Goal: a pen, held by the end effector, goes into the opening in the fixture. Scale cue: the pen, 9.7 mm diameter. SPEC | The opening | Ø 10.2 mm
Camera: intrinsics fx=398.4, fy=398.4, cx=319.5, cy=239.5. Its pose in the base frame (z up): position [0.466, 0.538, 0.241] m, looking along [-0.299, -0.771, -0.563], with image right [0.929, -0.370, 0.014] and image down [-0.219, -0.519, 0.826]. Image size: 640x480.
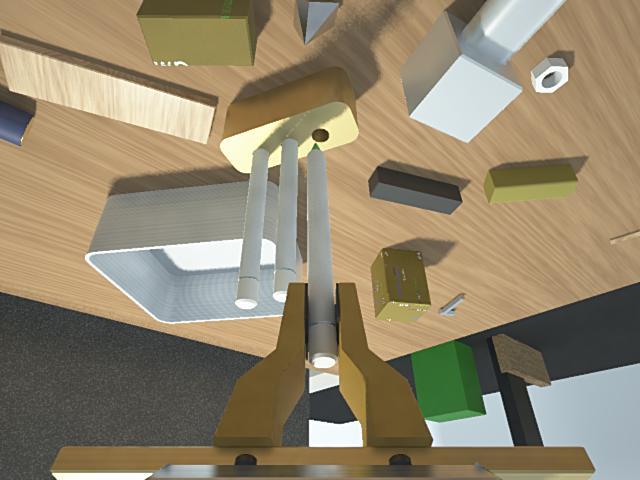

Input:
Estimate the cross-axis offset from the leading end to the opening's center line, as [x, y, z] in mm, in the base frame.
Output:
[1.4, -4.3, 0.0]
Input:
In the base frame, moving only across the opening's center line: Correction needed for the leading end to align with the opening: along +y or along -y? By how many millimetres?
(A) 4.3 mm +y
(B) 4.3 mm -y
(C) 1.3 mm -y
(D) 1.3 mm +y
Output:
B
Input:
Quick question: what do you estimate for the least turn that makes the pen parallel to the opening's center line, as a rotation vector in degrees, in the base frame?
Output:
[8, -4, 0]
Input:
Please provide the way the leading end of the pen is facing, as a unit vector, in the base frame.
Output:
[-0.07, -0.14, -0.99]
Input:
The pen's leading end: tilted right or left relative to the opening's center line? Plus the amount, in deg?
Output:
1° left
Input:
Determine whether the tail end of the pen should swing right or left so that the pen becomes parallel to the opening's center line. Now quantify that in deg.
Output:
1° left
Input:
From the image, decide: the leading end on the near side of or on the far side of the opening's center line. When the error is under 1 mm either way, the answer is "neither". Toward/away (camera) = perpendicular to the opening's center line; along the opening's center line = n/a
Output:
Near side
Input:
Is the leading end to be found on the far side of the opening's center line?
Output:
No
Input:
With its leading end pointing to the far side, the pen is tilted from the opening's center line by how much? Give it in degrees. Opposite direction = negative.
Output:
9
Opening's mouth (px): (320, 135)
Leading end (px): (315, 143)
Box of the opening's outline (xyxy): [311, 128, 329, 142]
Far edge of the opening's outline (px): (320, 142)
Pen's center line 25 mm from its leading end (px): (316, 171)
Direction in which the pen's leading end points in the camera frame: [-0.03, -0.73, 0.69]
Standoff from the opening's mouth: 9.9 mm
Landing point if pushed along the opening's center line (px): (315, 130)
